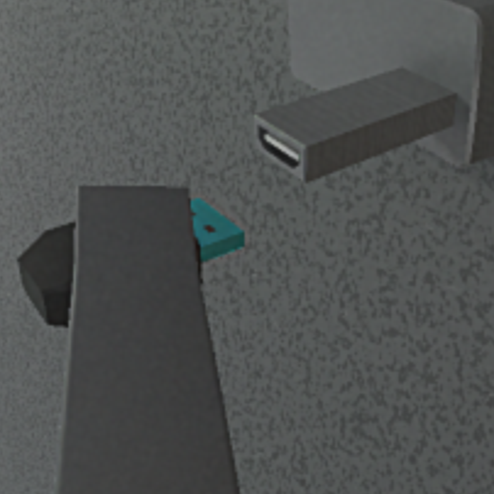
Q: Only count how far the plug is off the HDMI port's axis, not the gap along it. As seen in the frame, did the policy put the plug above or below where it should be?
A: Below
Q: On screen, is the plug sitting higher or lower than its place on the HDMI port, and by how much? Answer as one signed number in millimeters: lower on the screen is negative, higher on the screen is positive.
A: -9.6 mm
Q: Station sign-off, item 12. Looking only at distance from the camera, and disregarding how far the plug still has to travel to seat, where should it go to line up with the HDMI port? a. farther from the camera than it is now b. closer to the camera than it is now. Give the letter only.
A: a
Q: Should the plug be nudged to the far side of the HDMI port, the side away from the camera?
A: Yes
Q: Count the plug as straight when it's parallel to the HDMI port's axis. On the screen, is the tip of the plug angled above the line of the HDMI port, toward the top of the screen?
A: No
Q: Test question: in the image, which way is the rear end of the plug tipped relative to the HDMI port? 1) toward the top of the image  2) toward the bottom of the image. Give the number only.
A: 1
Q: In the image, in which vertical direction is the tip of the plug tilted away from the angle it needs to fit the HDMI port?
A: Down
